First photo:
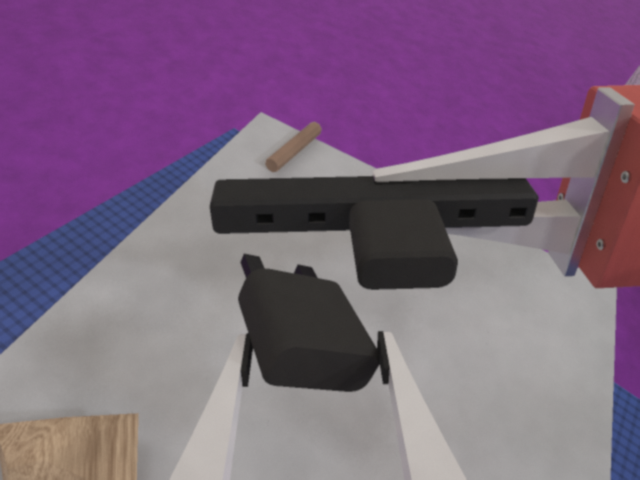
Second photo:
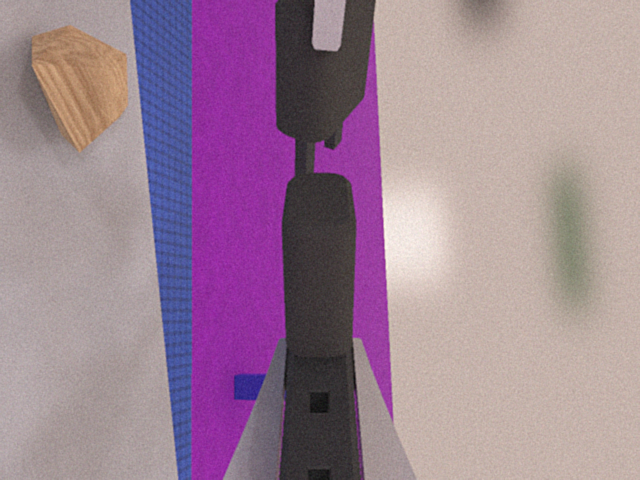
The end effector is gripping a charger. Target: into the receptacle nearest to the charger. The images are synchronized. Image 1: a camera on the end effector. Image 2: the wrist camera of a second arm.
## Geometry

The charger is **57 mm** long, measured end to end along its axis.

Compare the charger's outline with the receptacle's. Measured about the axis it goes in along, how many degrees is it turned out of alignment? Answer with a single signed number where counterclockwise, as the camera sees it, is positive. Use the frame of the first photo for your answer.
-26 degrees

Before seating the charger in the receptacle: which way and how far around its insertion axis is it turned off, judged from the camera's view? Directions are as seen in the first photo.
clockwise 26°

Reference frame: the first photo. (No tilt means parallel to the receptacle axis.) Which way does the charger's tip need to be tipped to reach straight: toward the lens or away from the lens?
Toward the lens, by 4°.

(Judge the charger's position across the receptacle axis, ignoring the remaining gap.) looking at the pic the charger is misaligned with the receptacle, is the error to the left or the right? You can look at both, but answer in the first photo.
to the left

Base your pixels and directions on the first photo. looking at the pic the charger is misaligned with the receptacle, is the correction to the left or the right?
to the right

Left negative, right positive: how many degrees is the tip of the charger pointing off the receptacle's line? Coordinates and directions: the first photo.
-16°

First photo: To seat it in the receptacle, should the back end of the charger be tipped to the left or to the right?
left

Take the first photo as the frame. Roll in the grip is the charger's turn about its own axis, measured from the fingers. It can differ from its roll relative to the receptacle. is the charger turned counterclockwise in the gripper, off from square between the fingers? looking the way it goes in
no

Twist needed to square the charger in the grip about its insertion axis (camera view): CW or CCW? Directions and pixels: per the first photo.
CCW
